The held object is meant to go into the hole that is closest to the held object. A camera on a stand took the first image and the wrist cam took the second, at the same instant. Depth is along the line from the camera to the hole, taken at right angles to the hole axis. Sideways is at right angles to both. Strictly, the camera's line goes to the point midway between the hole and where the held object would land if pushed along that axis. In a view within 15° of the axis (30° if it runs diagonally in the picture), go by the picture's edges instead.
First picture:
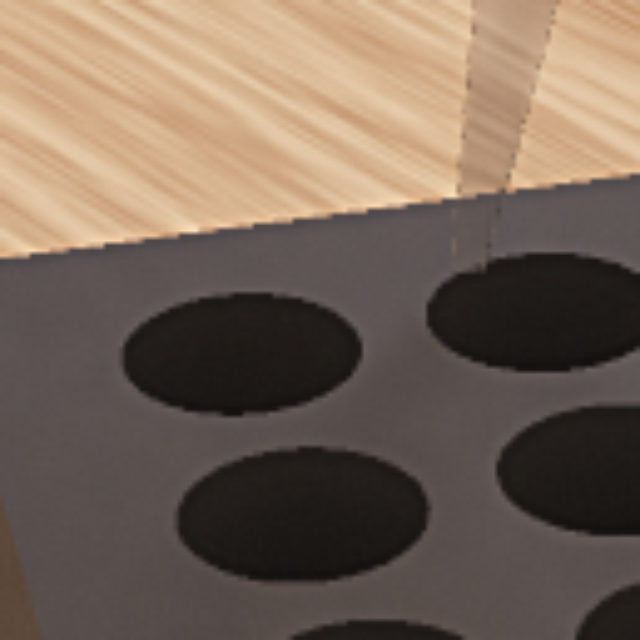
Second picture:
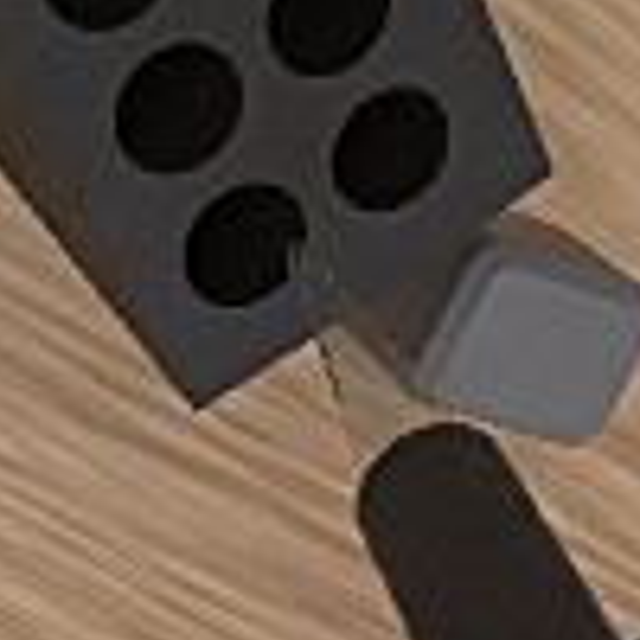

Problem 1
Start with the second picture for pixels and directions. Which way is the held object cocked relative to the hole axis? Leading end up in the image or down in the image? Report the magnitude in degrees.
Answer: 7° up
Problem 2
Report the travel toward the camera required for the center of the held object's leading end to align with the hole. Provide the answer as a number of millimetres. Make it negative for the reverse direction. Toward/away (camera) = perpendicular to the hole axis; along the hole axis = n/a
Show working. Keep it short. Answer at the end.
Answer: The second picture: leading end at [296, 250], hole at [245, 245]
The first picture: leading end at [467, 263], hole at [545, 311]
Let g be the gap along the axis, d the offset away from the second picture's camera, and s the offset downward in the second picture
s ≈ -3.1 mm
In the second picture it looks 4.0 mm out along the axis: 0.54 g + 0.84 d + 0.01 s = 4.0
In the first picture it looks 2.7 mm out along the axis: 0.87 g + 0.42 d + 0.25 s = 2.7
Solving: g = 2.4 mm, d = 3.2 mm
Answer: +3.2
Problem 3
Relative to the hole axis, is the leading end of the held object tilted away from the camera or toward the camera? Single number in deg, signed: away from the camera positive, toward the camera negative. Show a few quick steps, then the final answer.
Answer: Leading end at [296, 250]
50 mm back along its center line: [429, 489]
If it were straight, that would be at [537, 475]
The difference has a component of 60.6 px toward the camera
At about 9.01 px/mm, that's 60.6 / 9.01 = 6.7 mm
Its tail end leans asin(6.7 / 50) = 8° that way, so its leading end points away from the camera
Answer: +8
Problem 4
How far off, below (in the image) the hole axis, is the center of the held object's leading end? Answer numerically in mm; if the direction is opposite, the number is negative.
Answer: -3.1
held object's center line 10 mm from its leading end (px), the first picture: [496, 105]
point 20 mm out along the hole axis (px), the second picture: [326, 325]
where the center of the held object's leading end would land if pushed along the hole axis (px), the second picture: [286, 241]
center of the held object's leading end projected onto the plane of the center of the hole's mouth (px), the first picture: [468, 301]
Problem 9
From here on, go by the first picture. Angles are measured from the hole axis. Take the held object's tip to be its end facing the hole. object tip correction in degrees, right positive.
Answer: 10
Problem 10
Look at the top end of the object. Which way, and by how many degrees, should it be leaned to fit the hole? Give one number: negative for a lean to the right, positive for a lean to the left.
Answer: +10°
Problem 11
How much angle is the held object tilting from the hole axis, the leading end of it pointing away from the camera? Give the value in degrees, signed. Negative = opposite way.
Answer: +3
